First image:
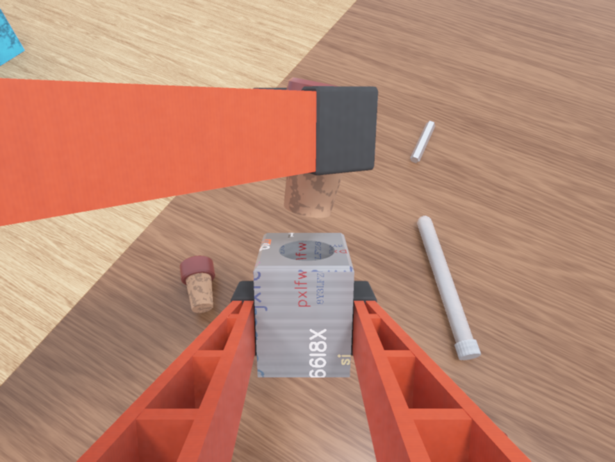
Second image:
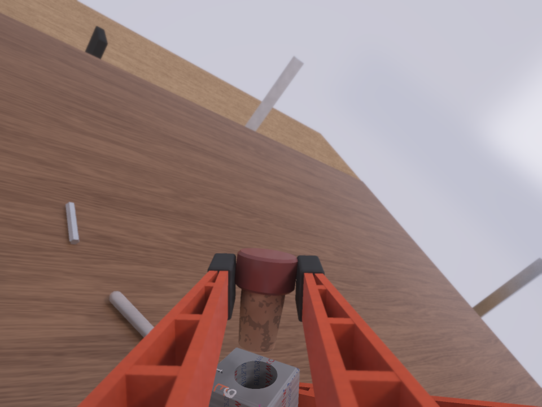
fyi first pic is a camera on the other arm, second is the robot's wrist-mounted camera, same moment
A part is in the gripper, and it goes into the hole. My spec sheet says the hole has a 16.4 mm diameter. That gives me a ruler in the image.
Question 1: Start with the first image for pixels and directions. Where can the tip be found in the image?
[307, 209]

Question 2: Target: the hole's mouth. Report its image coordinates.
[306, 250]

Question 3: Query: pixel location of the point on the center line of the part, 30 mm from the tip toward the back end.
[328, 100]

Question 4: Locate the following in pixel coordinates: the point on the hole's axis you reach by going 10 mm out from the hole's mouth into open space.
[306, 217]

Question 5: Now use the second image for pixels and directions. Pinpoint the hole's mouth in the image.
[255, 374]

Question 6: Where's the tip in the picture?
[256, 344]

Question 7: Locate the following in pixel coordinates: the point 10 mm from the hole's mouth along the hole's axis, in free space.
[256, 349]

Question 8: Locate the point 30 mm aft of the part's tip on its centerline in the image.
[266, 263]

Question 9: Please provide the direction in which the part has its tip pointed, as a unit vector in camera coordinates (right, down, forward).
[-0.13, 0.99, 0.02]

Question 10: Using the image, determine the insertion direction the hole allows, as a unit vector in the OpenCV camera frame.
[-0.02, 0.98, 0.18]

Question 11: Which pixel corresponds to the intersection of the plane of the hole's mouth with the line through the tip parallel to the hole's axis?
[255, 374]

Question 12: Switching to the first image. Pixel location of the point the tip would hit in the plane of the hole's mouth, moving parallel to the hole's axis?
[307, 250]

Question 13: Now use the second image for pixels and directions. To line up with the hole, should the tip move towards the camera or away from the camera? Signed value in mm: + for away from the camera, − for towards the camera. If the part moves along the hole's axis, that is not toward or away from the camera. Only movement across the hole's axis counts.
0.0

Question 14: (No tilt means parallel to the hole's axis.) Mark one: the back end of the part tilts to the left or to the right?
right

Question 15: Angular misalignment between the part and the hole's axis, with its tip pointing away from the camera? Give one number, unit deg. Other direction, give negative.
-9

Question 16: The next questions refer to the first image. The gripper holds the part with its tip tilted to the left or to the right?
The tip is tilted to the left.
